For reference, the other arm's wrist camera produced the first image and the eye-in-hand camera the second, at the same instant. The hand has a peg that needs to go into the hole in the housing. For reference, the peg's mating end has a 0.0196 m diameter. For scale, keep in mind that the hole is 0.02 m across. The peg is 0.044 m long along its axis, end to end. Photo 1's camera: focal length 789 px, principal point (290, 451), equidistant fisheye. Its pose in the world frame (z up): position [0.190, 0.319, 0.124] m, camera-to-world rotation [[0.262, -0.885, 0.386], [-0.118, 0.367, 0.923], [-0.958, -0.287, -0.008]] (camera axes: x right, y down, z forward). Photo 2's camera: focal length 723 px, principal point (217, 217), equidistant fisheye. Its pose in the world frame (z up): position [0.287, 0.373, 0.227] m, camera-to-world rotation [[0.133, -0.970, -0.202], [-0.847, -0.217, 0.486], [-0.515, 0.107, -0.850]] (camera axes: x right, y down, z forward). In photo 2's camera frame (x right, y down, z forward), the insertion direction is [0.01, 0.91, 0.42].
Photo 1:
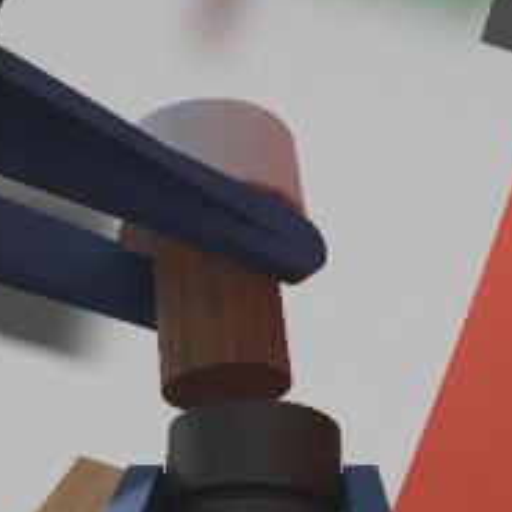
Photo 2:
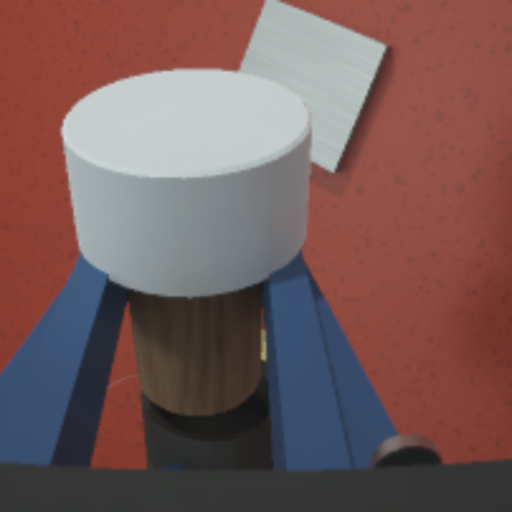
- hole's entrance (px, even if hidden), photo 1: (254, 435)
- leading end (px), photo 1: (227, 389)
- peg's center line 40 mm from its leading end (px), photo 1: (207, 174)
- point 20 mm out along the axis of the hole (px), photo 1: (257, 316)
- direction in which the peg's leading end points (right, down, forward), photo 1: [0.12, 0.95, -0.29]
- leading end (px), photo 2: (199, 369)
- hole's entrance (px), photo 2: (215, 391)
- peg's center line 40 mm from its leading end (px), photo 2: (187, 142)
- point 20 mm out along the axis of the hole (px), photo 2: (213, 289)
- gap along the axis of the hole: 7.2 mm
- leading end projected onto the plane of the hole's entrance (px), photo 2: (200, 404)
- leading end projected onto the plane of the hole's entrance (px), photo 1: (225, 434)

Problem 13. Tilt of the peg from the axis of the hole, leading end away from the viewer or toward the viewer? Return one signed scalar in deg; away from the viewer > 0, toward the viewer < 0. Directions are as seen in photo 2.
8

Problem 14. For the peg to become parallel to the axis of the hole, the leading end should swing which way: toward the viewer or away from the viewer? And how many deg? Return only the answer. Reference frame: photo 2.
toward, 8°

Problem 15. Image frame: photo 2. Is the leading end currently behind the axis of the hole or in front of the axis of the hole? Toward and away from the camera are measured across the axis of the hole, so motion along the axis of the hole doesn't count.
in front

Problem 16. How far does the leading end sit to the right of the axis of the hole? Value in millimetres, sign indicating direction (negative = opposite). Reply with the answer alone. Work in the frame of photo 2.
-2.5

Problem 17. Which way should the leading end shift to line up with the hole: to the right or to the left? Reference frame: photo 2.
right
